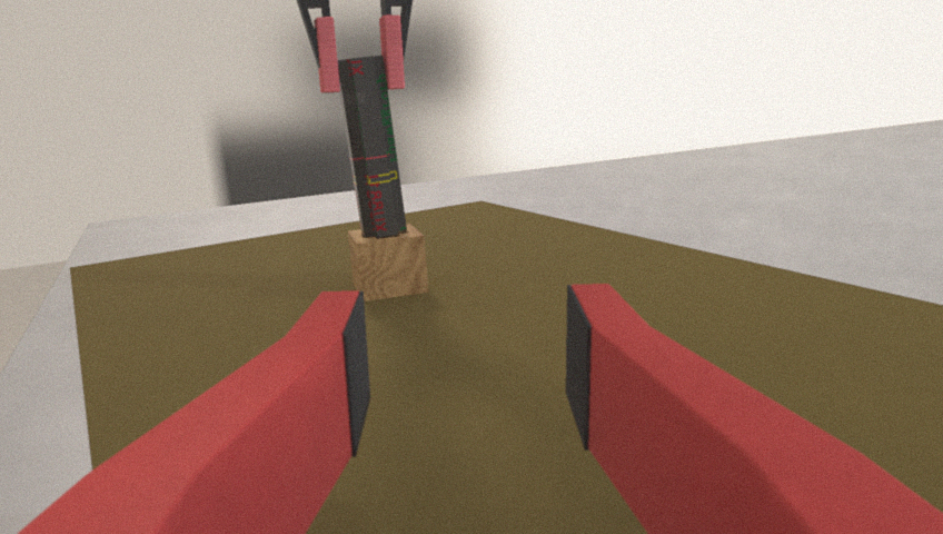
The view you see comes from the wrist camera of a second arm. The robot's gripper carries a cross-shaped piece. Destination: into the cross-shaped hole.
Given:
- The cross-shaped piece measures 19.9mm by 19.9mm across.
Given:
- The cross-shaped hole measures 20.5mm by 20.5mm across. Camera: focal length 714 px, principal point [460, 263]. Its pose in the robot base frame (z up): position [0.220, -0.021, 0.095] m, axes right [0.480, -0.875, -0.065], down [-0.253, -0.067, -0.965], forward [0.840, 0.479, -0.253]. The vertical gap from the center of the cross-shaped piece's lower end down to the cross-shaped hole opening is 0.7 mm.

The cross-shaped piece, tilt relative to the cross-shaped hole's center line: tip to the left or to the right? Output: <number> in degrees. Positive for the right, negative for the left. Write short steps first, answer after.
Tip at [384, 231]
50 mm back along its center line: [368, 122]
If it were straight, that would be at [373, 122]
The difference has a component of 5.7 px to the left
At about 2.26 px/mm, that's 5.7 / 2.26 = 2.5 mm
Its back end leans asin(2.5 / 50) = 3° that way, so its tip points to the right
Final answer: 3
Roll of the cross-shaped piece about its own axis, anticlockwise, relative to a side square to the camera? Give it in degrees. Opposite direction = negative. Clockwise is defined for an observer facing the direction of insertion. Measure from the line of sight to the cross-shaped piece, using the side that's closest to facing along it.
8
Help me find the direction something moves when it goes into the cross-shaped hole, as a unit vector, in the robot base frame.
[0.00, 0.00, -1.00]
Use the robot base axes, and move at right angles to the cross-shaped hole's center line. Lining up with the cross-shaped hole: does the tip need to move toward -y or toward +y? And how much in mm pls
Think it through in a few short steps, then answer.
Move to the right ≈ 0.2 mm, along [0.58, -0.81, 0.00]
Move away from the viewer ≈ -0.1 mm, along [0.81, 0.58, 0.00]
y: 0.2 × -0.81 + -0.1 × 0.58 = -0.2 mm
Final answer: -y, 0.2 mm
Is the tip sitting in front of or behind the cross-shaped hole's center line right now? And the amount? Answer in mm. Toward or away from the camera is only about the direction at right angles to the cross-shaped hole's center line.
Can't tell exactly from this view: probably between 6.0 mm in front and 5.0 mm behind. A closer look or another angle would help.
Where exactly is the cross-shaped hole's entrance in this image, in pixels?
[384, 233]
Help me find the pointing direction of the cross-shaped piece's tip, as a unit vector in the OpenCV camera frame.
[0.11, 0.96, 0.26]
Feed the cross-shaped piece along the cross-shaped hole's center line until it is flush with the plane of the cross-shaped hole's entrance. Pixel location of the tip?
[384, 233]
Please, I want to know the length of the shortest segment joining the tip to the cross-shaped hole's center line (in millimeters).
0.2 mm
